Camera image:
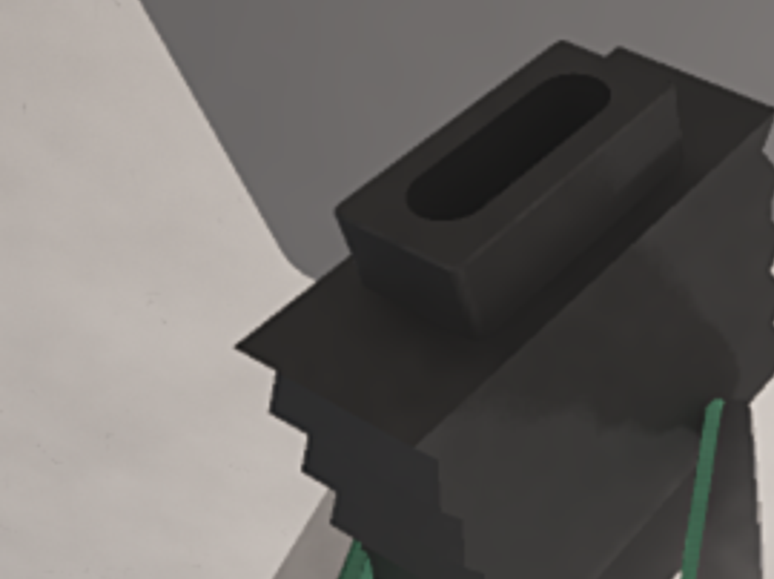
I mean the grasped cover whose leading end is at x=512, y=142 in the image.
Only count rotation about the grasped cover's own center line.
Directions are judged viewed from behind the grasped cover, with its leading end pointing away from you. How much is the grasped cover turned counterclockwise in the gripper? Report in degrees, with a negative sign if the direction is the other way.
30.1
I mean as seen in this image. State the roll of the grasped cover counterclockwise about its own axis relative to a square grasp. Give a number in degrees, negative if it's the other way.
-30.1
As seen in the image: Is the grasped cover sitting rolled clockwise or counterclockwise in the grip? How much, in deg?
clockwise, 30.1°
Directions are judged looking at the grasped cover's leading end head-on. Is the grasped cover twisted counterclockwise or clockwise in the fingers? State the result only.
clockwise
